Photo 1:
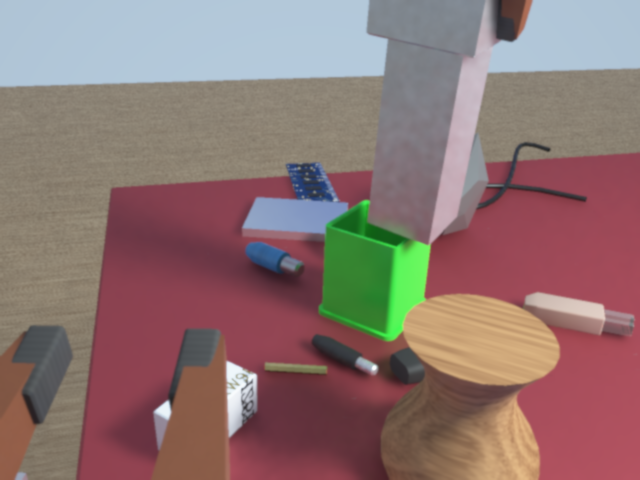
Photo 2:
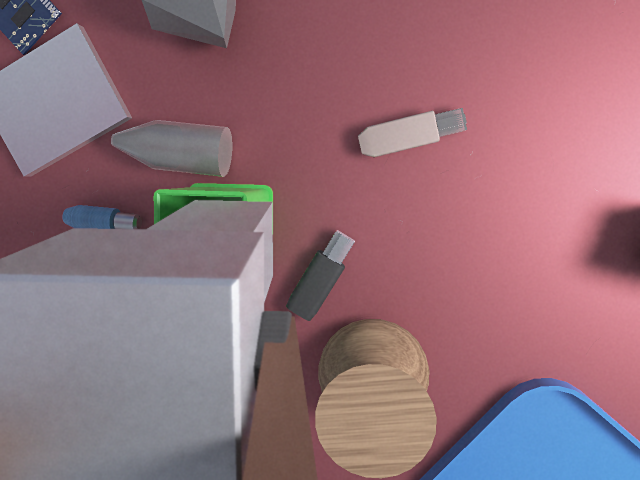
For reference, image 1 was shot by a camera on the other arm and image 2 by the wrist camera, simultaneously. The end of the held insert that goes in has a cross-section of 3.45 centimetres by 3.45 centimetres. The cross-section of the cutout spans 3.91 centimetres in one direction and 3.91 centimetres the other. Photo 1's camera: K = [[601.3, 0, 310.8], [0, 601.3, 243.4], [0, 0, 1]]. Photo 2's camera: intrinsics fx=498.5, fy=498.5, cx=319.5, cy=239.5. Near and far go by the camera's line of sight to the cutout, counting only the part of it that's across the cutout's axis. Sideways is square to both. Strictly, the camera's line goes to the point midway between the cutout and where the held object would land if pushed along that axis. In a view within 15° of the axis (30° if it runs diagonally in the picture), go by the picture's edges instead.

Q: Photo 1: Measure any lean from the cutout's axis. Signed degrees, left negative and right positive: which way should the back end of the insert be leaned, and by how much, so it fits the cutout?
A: -2°
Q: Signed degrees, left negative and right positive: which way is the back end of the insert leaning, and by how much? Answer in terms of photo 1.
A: +2°
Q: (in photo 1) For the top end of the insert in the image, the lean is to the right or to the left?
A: right
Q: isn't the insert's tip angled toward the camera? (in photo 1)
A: no
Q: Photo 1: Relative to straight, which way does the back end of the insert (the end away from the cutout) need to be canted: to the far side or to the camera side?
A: Far side
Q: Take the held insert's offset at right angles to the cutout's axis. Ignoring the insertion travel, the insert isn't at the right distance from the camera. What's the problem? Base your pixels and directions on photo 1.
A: It's too close to the camera.
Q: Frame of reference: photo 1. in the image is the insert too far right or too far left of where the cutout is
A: too far right
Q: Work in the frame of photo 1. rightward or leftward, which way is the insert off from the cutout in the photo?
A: rightward
